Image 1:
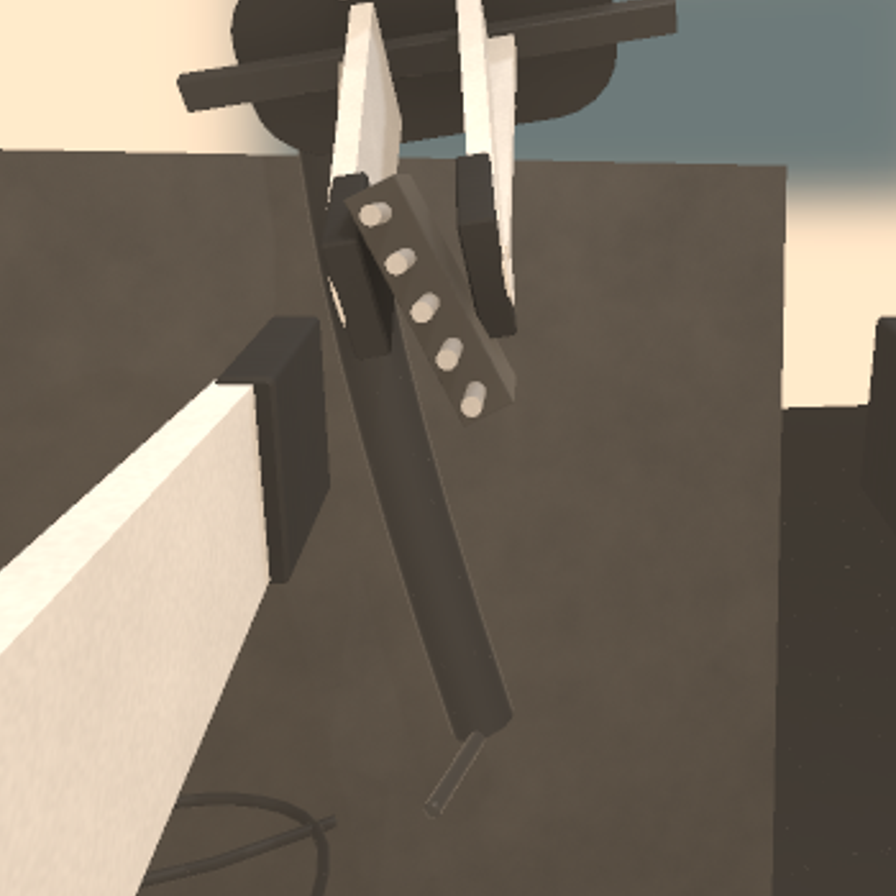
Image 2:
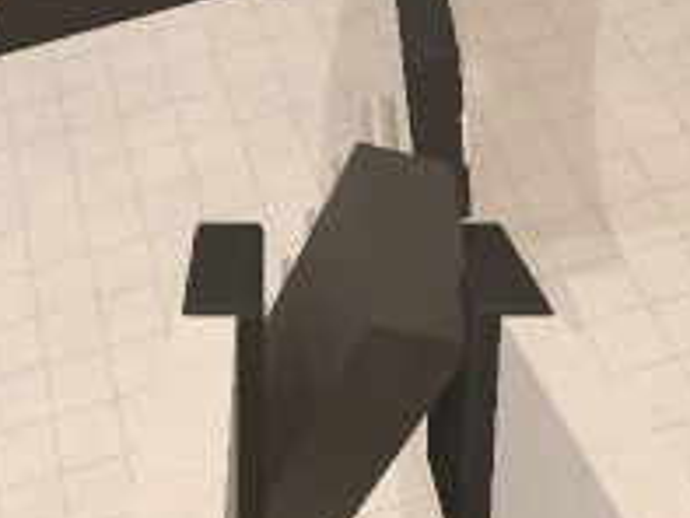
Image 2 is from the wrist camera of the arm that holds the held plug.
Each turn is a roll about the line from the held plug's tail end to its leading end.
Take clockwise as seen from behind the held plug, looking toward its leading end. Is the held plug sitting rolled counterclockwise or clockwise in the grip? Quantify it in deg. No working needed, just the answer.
18.0° clockwise

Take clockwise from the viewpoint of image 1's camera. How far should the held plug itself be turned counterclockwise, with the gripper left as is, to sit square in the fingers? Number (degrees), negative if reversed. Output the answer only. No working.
-18.0

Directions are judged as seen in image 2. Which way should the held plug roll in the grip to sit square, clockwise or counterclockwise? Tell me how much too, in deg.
18.0° counterclockwise

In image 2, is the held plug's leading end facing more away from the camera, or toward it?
Away
